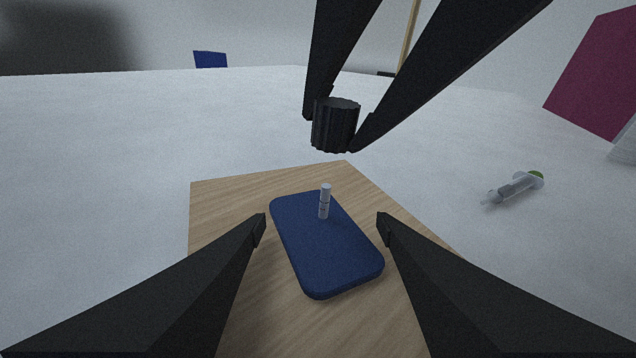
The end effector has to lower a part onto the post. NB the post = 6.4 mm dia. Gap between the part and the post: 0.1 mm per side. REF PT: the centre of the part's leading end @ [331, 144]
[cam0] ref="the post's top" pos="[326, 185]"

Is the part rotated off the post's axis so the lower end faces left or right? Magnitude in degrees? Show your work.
Lower end at [331, 144]
20 mm back along its center line: [336, 107]
If it were straight, that would be at [335, 107]
The difference has a component of 1.4 px right
At about 1.99 px/mm, that's 1.4 / 1.99 = 0.7 mm
Its top leans asin(0.7 / 20) = 2° that way, so its lower end points left
Answer: 2° left
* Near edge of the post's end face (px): [326, 188]
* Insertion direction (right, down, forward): [-0.08, 0.85, 0.52]
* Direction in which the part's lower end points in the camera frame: [-0.11, 0.83, 0.54]
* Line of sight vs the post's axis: 57°
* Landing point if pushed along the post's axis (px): [326, 185]
